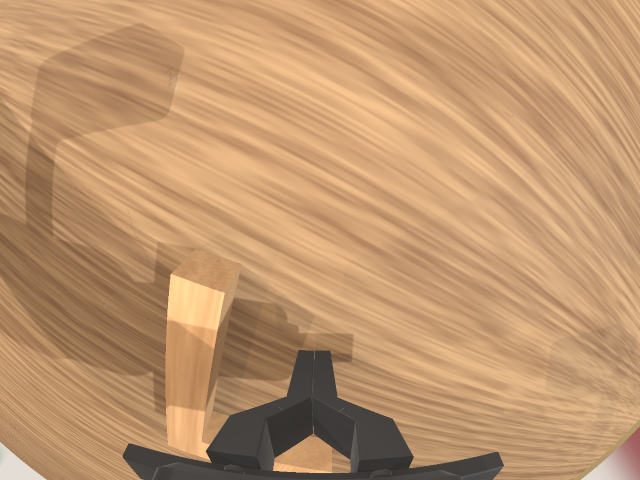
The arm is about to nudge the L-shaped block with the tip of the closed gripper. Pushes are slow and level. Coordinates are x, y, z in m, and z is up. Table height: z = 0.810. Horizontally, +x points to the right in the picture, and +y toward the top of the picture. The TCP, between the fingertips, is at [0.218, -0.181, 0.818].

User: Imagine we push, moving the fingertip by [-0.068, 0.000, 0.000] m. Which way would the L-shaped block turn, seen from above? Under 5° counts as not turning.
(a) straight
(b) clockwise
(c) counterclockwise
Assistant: c

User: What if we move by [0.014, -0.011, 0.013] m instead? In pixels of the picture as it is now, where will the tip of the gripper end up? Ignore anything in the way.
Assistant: [352, 414]
